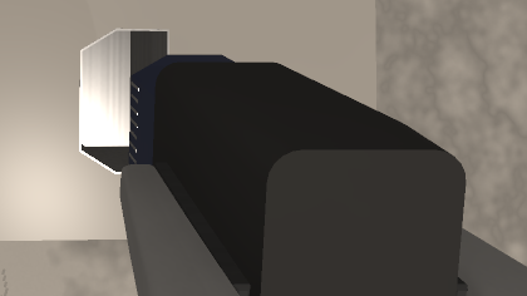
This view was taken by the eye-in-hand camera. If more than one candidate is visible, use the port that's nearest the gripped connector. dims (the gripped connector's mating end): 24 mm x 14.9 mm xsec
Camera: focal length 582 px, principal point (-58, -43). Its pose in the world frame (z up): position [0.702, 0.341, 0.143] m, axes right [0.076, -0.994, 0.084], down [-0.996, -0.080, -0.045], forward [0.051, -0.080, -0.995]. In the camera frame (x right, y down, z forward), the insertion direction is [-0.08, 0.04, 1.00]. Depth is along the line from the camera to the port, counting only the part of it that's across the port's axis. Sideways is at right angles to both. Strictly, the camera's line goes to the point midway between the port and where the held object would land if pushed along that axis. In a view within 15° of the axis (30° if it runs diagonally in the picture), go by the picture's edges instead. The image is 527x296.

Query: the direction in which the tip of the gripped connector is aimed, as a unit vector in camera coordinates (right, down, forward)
[0.00, -0.10, 1.00]
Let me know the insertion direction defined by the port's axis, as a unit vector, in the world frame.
[0.00, 0.00, -1.00]
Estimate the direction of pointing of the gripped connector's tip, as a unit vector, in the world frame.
[0.15, -0.07, -0.99]
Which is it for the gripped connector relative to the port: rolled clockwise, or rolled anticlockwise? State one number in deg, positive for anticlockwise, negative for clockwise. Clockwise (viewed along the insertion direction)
2
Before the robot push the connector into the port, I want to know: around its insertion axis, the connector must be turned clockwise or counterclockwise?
Clockwise
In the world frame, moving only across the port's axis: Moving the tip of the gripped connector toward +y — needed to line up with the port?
Yes
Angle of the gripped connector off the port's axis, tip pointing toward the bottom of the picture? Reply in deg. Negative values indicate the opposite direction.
-9
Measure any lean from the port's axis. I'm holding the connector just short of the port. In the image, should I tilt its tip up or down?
Down
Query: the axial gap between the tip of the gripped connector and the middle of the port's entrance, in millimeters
4 mm
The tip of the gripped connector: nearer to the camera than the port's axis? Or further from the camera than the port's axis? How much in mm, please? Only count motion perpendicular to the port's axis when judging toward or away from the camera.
Further, 8 mm
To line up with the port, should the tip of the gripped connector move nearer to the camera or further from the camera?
Nearer
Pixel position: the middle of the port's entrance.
(124, 100)
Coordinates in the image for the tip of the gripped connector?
(173, 123)
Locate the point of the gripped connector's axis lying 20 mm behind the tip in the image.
(231, 179)
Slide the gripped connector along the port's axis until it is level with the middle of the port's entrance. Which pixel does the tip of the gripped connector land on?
(162, 118)
